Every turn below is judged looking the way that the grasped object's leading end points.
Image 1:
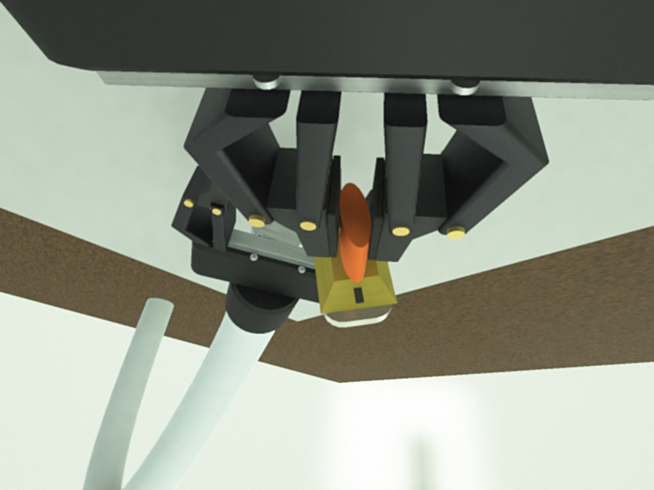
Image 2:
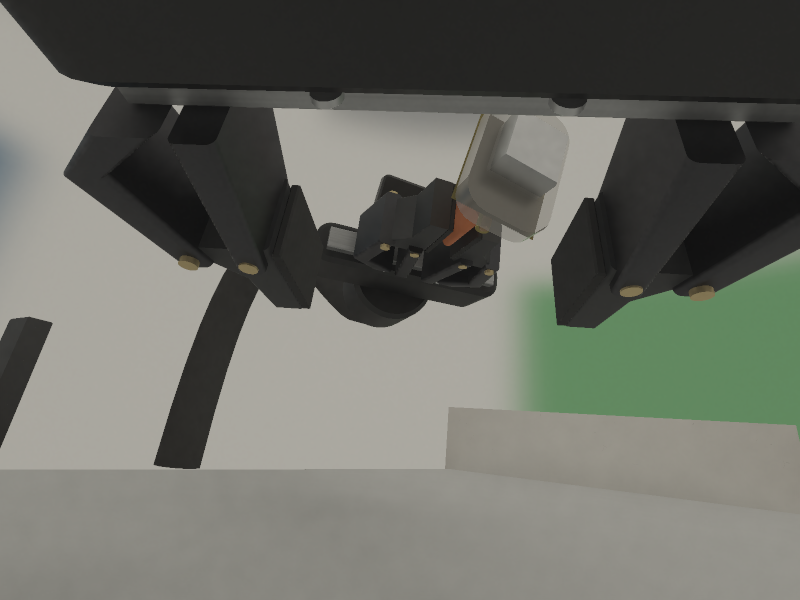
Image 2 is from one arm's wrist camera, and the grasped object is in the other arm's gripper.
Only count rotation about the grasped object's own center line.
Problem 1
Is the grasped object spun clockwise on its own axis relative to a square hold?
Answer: no

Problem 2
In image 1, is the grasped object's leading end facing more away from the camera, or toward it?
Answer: away
